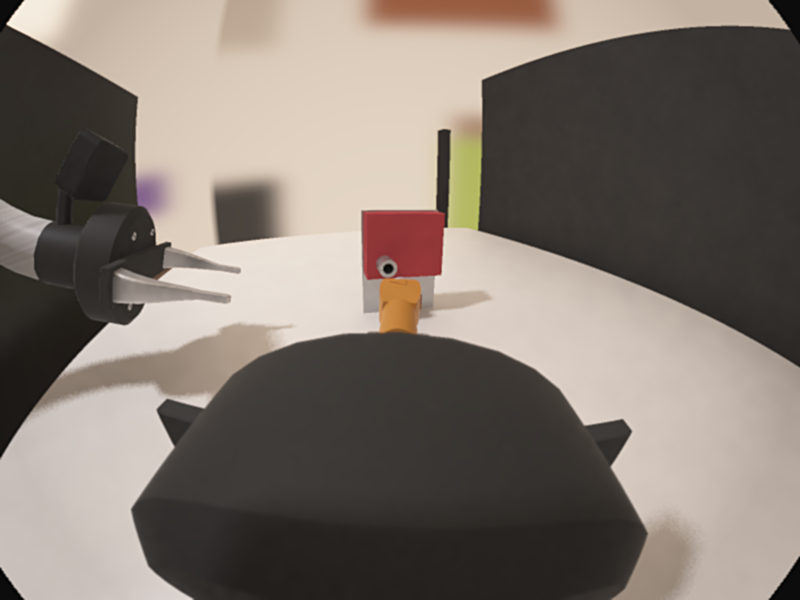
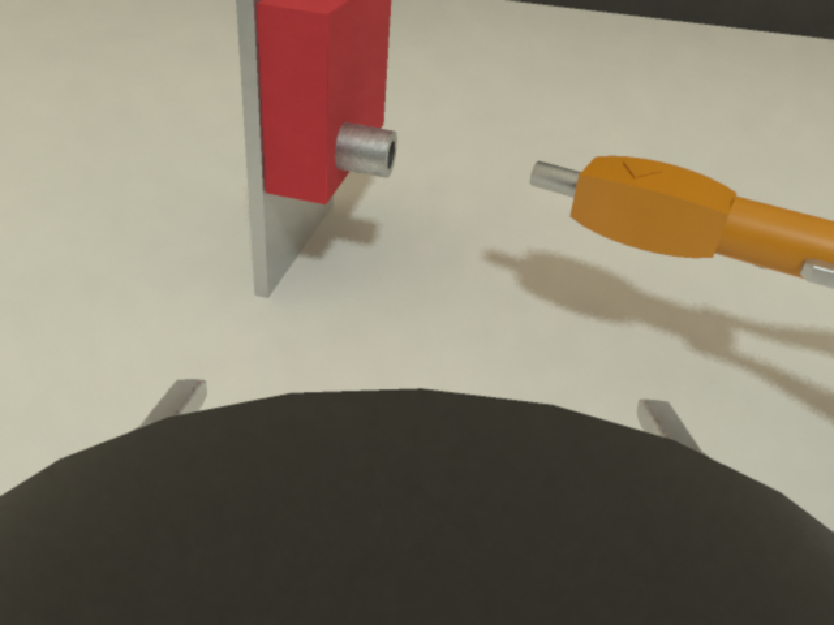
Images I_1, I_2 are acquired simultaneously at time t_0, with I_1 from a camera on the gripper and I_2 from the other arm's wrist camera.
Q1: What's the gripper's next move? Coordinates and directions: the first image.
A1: Tilt the gripped component's rear end 15° right, pivoting on its tip. Move the gripped component 2 mm right and 3 mm down in the image. Then push it straight in.
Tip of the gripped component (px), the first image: [400, 282]
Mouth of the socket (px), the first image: [388, 268]
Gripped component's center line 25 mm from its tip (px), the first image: [400, 294]
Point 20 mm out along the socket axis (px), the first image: [394, 275]
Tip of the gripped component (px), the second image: [534, 173]
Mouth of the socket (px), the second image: [391, 154]
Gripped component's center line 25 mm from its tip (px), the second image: [615, 195]
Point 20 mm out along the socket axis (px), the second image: [453, 166]
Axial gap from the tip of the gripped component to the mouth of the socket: 45 mm
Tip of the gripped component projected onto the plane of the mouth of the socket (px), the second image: [390, 147]
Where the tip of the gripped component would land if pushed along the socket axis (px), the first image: [386, 265]
